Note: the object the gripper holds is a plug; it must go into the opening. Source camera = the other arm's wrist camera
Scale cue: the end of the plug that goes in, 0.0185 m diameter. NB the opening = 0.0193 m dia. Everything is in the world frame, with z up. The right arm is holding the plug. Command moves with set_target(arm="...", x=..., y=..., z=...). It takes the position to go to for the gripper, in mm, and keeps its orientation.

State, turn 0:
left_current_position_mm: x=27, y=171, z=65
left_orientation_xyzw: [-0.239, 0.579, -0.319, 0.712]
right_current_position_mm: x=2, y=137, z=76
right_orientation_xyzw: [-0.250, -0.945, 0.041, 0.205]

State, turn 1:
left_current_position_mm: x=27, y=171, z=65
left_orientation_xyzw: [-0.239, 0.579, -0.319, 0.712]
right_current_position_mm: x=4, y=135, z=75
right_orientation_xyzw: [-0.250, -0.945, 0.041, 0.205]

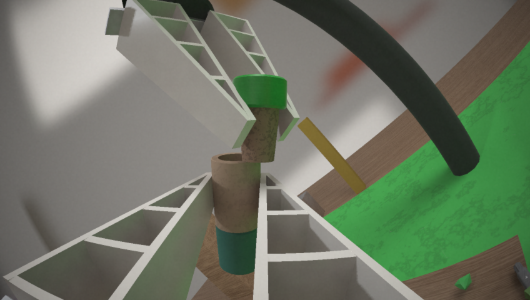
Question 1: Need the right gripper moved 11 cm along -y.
set_target(arm="right", x=4, y=25, z=75)
